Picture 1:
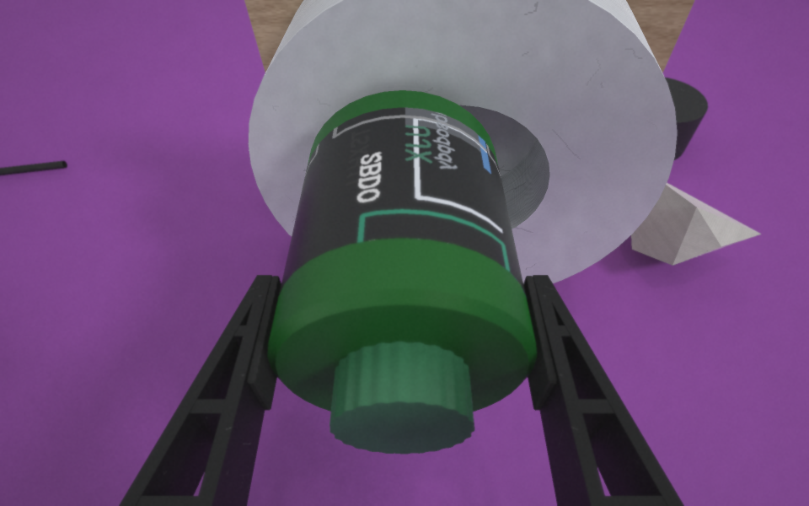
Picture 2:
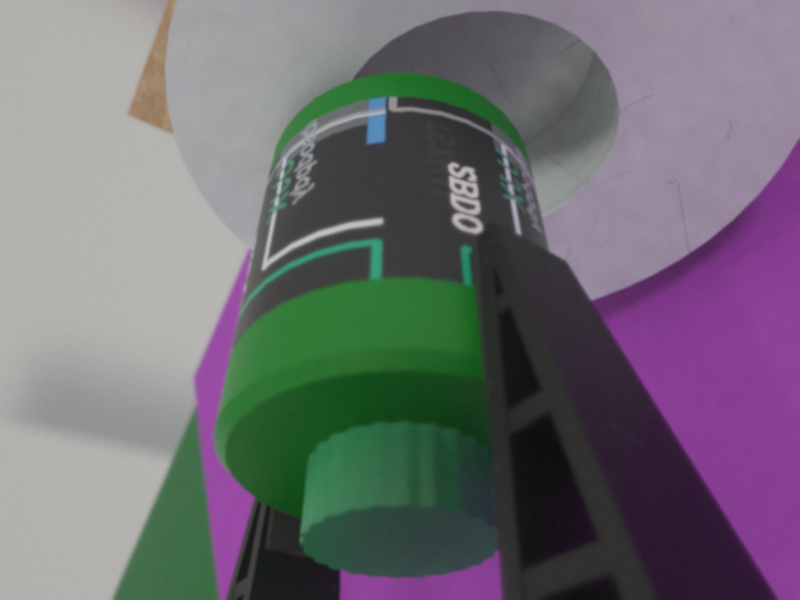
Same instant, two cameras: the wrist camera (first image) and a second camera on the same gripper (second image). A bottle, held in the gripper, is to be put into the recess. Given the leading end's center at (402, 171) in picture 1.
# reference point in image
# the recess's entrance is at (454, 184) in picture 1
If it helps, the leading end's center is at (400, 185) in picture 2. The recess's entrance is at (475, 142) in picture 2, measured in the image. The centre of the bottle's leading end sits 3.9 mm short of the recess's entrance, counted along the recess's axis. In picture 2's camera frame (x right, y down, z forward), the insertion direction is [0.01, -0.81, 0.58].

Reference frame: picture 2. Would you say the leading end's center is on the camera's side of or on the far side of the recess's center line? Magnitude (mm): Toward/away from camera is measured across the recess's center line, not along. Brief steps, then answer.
Picture 2: leading end at (400, 185), recess at (475, 142)
Picture 1: leading end at (402, 171), recess at (454, 184)
Let g be the gap along the axis, d the offset away from picture 2's camera, and s the offset to the right in picture 2
s ≈ -16.9 mm
In picture 2 it looks 7.6 mm out along the axis: 0.65 g + 0.75 d + 0.07 s = 7.6
In picture 1 it looks -16.4 mm across the axis (right is positive): -0.82 d + 0.57 s = -16.4
Solving: g = 4.0 mm, d = 8.3 mm
Answer: 8.3 mm to the far side
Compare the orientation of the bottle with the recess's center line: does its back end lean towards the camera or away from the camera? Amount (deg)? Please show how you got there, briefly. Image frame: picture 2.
If it were straight, the bottle would be seen about 44° from end-on
It's seen about 39° from end-on
Its back end leans 44 - 39 = 5° towards the camera, so its leading end points away from the camera
Answer: 5° towards
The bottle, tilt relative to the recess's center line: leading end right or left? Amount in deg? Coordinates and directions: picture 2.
1° left
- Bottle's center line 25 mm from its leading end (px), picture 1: (402, 228)
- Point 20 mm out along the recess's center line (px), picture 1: (453, 229)
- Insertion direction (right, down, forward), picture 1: [0.08, -0.78, 0.62]
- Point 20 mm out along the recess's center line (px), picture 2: (480, 209)
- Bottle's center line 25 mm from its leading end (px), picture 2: (400, 265)
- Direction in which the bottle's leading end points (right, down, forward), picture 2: [0.00, -0.76, 0.65]
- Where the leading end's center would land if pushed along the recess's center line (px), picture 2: (400, 174)
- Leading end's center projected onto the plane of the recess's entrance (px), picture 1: (403, 163)
